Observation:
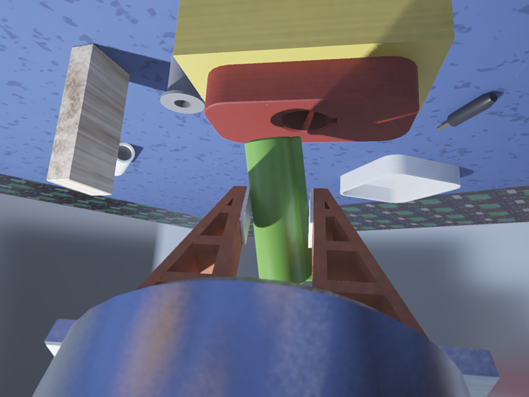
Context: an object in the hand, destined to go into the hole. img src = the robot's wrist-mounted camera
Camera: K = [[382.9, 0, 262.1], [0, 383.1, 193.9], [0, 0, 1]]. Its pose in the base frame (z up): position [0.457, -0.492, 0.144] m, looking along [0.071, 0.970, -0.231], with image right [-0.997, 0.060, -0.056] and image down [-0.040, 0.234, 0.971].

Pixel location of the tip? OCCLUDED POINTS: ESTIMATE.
(268,139)

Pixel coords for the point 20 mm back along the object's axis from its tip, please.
(275,201)

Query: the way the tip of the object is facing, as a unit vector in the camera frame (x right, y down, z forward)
[-0.11, -0.99, -0.04]

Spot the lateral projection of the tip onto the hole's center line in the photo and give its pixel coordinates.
(303,145)

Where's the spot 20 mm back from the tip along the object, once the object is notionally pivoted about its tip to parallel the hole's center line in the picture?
(265,200)

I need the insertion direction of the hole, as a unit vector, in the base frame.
[0.00, 0.00, -1.00]

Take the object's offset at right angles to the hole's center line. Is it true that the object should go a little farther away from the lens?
Yes

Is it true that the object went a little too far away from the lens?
No

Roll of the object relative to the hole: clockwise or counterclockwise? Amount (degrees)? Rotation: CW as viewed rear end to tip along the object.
clockwise, 4°

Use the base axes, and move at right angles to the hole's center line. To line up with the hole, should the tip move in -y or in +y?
+y

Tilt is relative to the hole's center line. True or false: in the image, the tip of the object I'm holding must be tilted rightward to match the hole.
True

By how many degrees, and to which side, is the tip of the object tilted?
9° to the left

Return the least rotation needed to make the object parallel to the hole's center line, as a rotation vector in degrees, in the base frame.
[16, 8, 0]

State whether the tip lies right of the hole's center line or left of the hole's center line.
left

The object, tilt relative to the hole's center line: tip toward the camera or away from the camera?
toward
